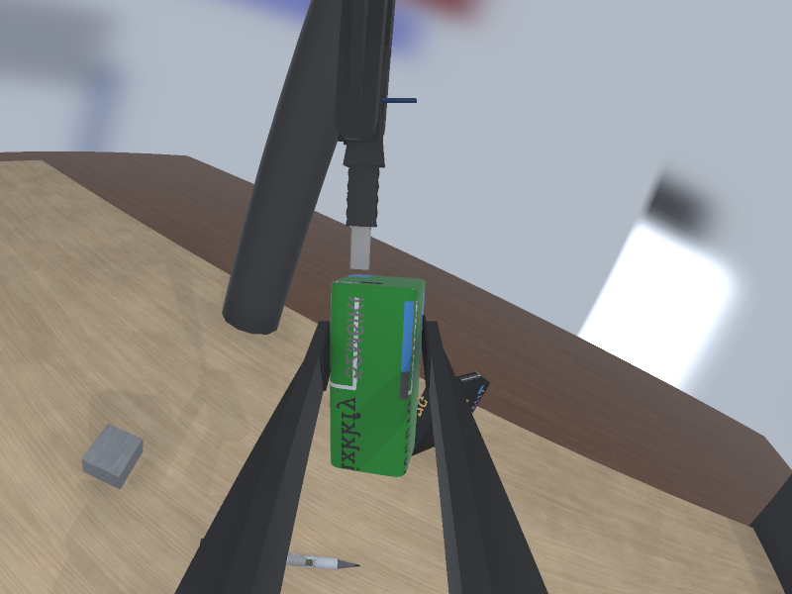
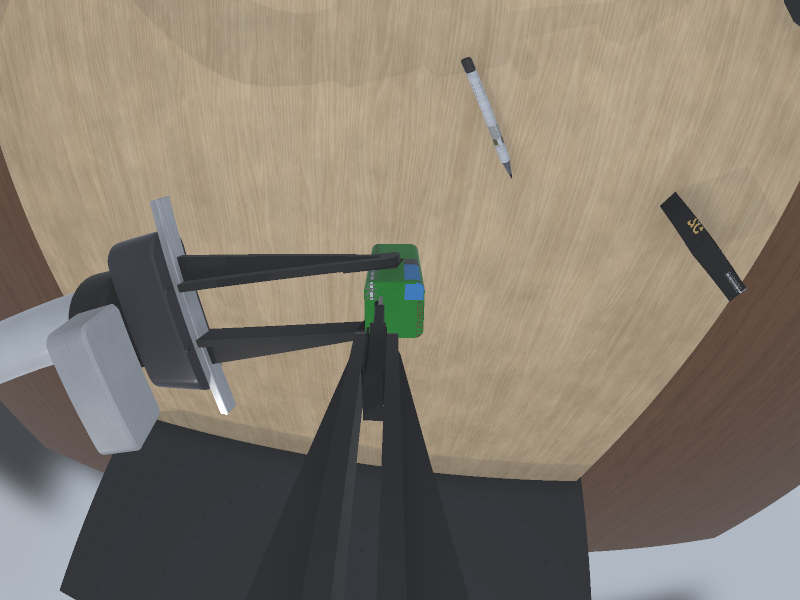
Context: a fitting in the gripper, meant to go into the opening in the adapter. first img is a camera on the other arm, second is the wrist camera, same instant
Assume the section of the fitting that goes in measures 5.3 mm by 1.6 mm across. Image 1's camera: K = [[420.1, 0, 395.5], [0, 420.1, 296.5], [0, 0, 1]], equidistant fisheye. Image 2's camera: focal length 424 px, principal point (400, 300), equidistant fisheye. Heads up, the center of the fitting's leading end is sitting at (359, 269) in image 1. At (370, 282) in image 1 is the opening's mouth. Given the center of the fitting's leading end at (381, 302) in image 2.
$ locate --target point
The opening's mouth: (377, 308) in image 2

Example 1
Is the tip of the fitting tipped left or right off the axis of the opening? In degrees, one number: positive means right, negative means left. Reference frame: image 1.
0
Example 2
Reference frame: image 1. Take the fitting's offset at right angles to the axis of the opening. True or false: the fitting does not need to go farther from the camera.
True
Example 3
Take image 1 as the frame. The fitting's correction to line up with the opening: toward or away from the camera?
Toward
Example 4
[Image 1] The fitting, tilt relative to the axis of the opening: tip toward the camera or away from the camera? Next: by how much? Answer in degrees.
0°
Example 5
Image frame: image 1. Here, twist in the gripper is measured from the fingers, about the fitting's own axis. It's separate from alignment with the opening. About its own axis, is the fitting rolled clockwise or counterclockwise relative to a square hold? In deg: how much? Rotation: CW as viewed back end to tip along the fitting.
0°
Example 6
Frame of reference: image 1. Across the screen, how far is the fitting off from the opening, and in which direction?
3.1 mm to the left
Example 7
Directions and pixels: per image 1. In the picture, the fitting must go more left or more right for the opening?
More right
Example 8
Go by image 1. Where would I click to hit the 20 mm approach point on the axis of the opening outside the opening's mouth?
(374, 206)
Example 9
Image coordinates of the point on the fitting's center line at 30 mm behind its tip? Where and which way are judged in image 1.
(364, 156)
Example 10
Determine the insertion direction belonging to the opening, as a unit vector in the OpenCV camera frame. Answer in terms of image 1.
[-0.05, 0.98, 0.17]
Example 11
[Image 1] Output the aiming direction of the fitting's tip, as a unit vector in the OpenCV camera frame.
[-0.05, 0.98, 0.17]
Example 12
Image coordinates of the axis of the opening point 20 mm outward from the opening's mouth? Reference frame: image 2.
(375, 332)
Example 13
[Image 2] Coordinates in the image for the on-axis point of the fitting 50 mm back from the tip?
(374, 378)
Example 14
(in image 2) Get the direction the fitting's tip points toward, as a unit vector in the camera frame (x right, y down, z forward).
[-0.01, -0.38, 0.92]
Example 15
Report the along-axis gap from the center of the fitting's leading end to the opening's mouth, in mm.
3.3 mm
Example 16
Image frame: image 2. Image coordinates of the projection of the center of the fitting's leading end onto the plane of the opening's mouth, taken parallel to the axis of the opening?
(381, 299)
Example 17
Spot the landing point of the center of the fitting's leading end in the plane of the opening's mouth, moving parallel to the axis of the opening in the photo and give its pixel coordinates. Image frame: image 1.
(359, 281)
